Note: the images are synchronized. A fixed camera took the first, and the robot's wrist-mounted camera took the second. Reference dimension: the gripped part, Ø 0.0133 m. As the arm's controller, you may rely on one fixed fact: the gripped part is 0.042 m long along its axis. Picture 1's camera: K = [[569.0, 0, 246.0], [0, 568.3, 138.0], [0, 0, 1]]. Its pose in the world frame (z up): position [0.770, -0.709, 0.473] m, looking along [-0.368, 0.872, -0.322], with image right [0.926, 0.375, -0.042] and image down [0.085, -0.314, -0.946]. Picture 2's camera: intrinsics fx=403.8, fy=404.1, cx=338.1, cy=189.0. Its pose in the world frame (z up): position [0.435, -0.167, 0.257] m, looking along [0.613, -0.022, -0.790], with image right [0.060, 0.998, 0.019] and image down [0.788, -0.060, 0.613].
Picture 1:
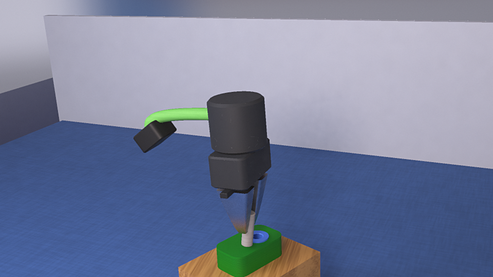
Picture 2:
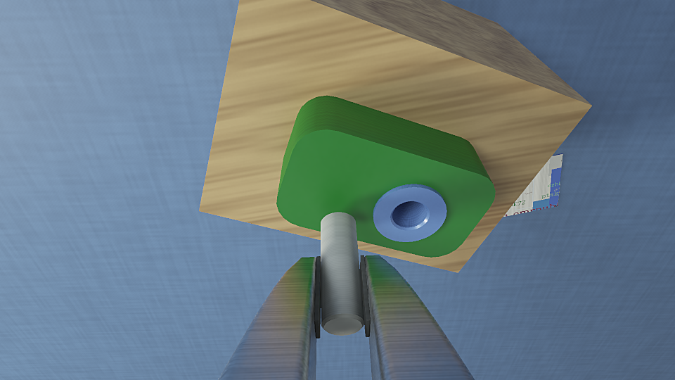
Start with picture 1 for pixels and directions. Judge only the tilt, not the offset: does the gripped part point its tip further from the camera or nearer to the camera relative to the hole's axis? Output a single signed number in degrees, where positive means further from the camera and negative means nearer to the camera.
2
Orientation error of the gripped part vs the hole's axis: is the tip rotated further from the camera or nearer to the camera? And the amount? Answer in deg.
further, 2°
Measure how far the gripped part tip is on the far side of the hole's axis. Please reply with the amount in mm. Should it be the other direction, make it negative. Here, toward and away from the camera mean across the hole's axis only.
-24.8
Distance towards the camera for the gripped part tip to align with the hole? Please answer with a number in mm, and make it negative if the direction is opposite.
-24.8
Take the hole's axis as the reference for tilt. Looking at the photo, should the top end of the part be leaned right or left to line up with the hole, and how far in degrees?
Left, 7°
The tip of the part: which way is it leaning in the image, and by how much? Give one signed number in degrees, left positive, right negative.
7°
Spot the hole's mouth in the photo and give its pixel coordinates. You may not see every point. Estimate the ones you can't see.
(257, 236)
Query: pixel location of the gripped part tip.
(246, 244)
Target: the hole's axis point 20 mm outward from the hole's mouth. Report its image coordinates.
(256, 221)
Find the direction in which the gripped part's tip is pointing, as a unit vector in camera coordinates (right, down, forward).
[-0.07, 0.93, 0.36]
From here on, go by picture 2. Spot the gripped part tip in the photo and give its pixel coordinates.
(338, 222)
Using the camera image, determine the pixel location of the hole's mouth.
(409, 216)
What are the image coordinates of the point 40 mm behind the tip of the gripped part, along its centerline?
(342, 321)
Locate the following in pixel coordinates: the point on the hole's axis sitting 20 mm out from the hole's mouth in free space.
(419, 254)
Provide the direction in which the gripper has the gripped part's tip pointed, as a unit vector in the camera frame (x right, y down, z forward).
[-0.04, -0.70, 0.71]
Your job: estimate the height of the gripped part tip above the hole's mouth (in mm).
3.2 mm
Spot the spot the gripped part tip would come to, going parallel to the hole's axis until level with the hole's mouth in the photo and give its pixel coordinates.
(338, 216)
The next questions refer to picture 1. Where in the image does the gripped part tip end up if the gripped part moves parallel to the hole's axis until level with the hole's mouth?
(247, 246)
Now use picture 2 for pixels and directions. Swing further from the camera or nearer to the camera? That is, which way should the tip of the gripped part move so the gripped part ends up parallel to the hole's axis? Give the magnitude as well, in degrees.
further, 7°
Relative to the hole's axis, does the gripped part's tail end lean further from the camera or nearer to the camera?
further
